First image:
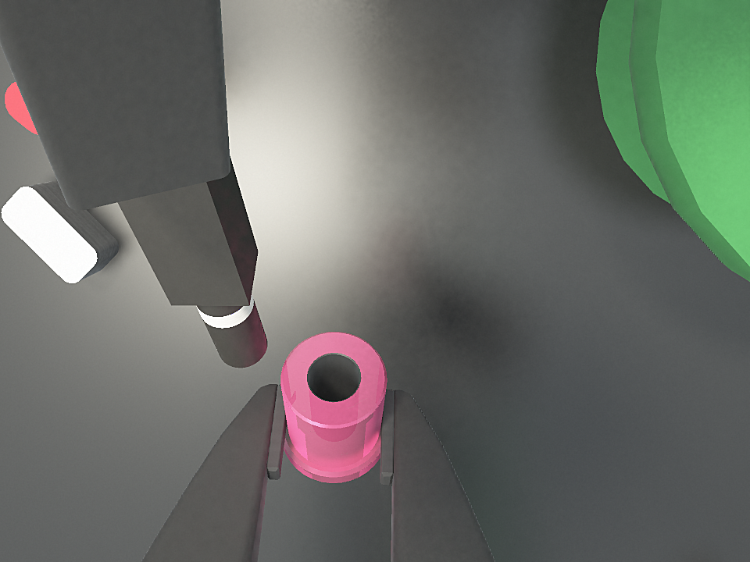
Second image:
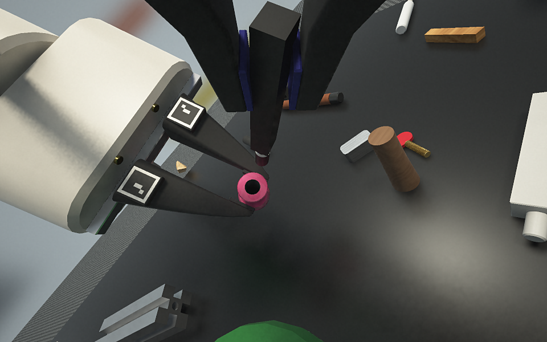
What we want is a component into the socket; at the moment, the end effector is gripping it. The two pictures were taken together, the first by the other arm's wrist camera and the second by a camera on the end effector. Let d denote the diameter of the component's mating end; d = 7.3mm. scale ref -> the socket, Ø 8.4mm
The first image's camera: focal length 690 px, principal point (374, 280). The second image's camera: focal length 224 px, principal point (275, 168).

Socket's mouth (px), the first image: (334, 376)
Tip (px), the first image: (243, 347)
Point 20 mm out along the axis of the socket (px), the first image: (333, 313)
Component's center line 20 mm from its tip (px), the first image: (212, 269)
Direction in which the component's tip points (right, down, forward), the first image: [0.04, 0.57, 0.82]
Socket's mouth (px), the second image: (252, 186)
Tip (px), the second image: (261, 160)
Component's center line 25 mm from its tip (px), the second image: (264, 136)
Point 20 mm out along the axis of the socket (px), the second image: (250, 177)
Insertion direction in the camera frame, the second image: [-0.05, 0.31, 0.95]
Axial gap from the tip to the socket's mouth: 9 mm
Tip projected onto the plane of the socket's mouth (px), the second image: (261, 165)
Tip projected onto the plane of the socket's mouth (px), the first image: (250, 374)

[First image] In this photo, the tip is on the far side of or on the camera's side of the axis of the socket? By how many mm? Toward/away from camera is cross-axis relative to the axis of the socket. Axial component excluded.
3 mm to the far side

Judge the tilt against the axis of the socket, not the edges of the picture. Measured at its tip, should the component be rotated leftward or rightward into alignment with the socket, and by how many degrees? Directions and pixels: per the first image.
Leftward, 4°

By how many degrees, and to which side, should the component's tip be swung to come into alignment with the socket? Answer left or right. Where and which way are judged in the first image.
4 degrees, left

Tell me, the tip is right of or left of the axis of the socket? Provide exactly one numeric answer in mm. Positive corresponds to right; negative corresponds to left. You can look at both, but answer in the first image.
-13

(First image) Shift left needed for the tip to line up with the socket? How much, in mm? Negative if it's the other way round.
-13

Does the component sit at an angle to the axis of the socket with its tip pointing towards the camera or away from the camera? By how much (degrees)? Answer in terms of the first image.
2 degrees towards

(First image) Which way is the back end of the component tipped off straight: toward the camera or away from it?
The back end is tipped away from the camera.
